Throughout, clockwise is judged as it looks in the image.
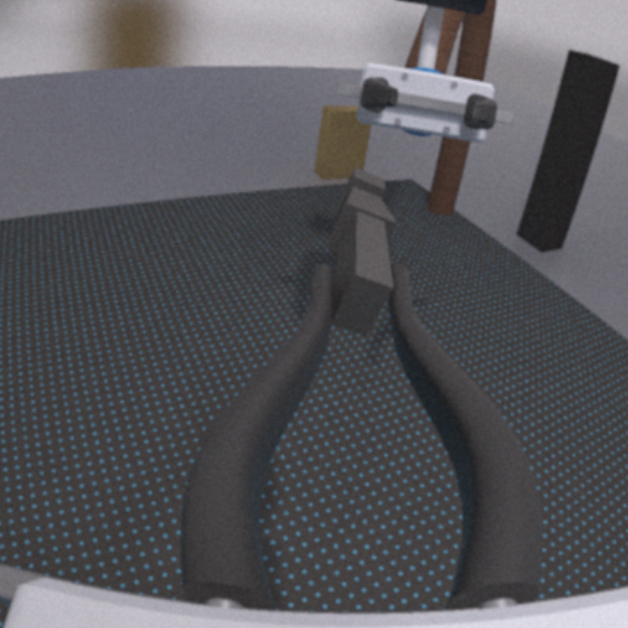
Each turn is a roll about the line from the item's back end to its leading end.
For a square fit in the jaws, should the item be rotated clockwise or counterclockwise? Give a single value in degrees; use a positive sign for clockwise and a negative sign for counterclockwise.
-24

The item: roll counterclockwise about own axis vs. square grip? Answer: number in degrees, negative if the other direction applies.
-24

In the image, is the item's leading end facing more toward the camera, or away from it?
Away
